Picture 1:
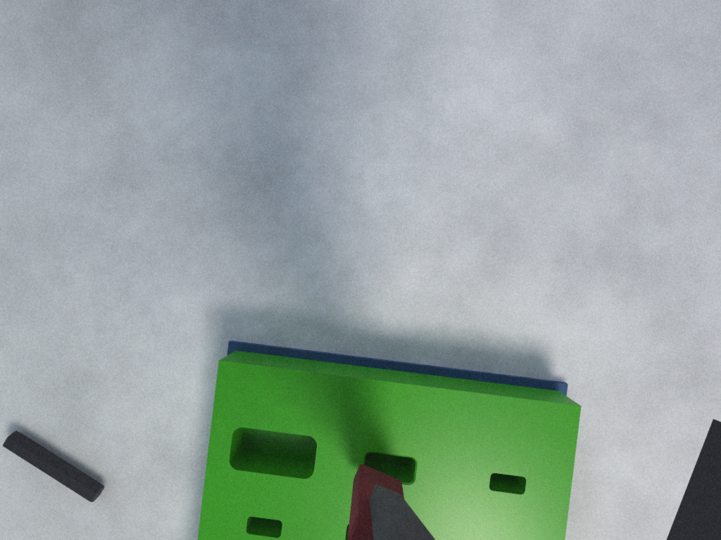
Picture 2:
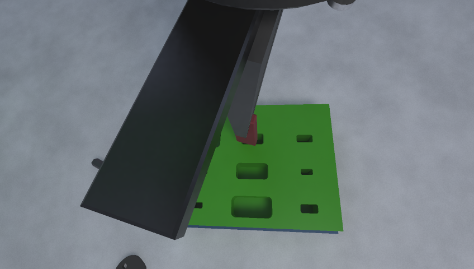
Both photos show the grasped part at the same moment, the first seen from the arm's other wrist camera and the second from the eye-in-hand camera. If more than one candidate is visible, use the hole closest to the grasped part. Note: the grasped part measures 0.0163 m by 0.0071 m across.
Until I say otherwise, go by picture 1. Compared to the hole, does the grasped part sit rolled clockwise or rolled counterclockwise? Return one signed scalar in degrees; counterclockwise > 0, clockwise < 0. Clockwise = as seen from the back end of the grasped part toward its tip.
-15
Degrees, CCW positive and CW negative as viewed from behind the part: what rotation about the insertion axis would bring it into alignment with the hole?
15°
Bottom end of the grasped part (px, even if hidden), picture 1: [377, 480]
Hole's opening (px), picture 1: [389, 468]
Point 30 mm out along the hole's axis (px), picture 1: [392, 505]
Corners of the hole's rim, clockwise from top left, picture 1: [365, 452], [416, 458], [413, 484], [362, 477]
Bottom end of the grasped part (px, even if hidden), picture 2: [247, 139]
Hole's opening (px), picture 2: [252, 138]
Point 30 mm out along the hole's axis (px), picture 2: [250, 125]
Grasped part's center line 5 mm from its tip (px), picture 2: [246, 137]
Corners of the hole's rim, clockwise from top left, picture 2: [241, 133], [263, 133], [263, 143], [241, 143]
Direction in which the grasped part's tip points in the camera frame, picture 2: [0.10, 0.36, 0.93]
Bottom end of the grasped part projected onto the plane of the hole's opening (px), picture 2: [247, 141]
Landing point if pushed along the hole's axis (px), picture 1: [377, 474]
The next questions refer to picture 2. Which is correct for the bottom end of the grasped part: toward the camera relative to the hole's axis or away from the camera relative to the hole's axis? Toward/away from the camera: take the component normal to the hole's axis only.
Toward
